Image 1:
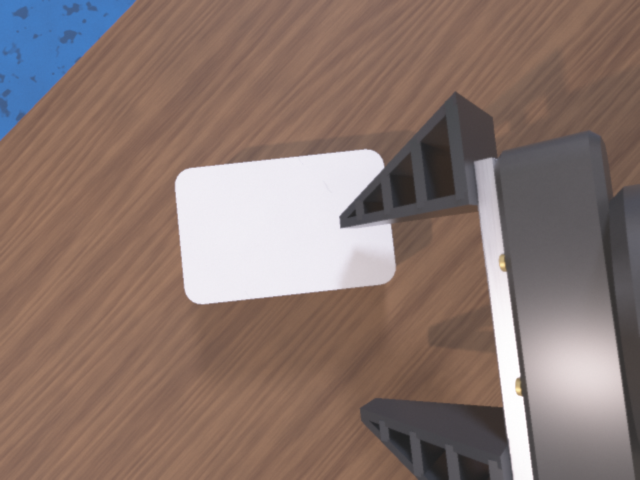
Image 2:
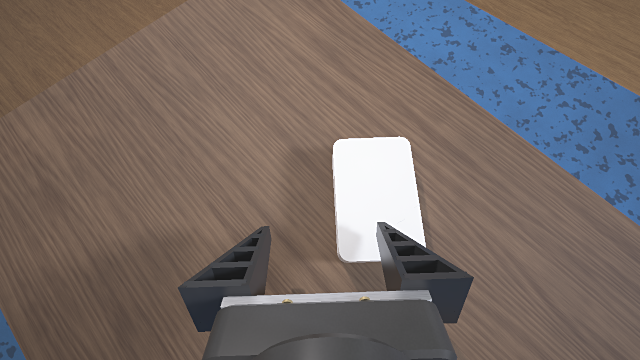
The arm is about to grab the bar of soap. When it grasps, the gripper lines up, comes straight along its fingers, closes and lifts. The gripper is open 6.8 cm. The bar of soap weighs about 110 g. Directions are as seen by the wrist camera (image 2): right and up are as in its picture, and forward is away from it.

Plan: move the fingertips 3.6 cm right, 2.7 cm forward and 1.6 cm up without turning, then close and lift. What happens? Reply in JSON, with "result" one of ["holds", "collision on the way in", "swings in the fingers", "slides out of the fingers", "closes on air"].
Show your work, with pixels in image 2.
Open fingertips: [325, 204] and [417, 200]
Their height above the table: 1.7 cm
Way in: clear.
The fingers overlap it by 2.1 cm from their tips.
Width at the pads: 5.8 cm
Once gripped, the pads press on it head-on.
Weight: about 110 g
Center of mass: [373, 199]
The pads can hold that.
Answer: {"result": "holds"}

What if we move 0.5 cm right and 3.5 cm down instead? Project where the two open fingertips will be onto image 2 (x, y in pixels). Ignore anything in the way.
[278, 287] and [384, 284]
